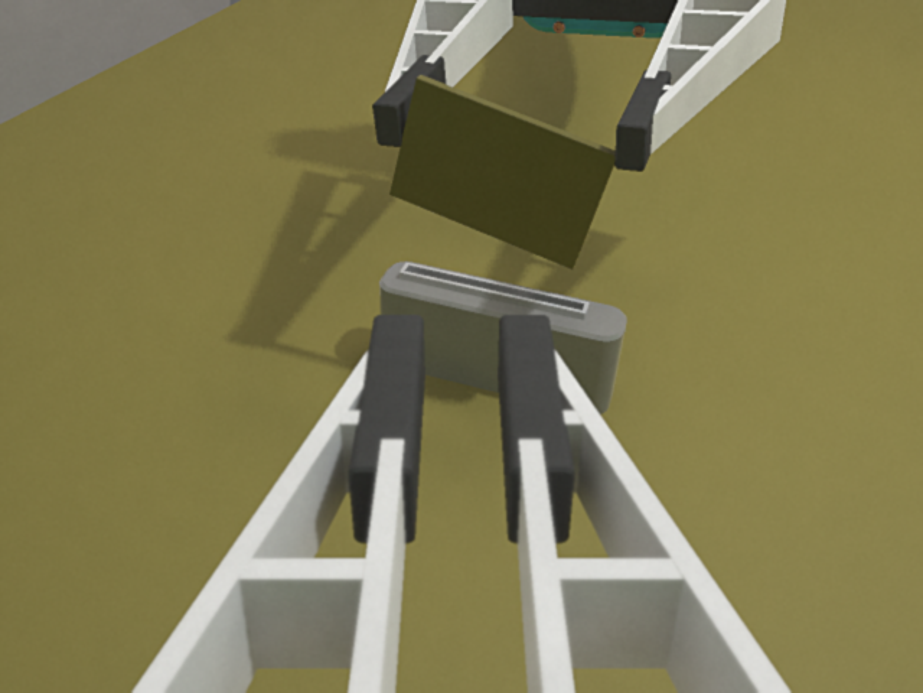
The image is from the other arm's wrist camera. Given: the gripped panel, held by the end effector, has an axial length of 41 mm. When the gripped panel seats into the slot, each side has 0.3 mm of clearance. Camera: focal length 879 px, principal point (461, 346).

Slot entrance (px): (492, 287)
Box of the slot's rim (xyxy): [404, 264, 584, 310]
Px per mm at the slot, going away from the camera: 1.6
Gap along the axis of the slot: 28.8 mm
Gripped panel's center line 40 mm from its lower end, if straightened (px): (488, 115)
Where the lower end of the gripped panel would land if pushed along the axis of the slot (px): (477, 300)

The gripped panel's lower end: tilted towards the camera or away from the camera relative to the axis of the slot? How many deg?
Towards, 2°

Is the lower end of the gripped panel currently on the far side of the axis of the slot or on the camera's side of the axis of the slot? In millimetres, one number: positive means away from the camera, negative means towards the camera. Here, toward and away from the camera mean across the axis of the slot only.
-9.3

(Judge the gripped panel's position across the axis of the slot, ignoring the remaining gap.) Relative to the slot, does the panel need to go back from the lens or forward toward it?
Back from the lens, 9.3 mm.

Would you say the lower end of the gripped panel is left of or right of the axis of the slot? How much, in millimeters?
Left, 5.3 mm

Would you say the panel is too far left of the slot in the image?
Yes

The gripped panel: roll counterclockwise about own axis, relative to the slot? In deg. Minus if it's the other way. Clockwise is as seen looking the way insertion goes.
-1

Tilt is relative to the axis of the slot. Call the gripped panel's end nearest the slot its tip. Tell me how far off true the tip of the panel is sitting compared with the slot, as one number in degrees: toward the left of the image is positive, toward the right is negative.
12°
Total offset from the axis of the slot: 10.7 mm
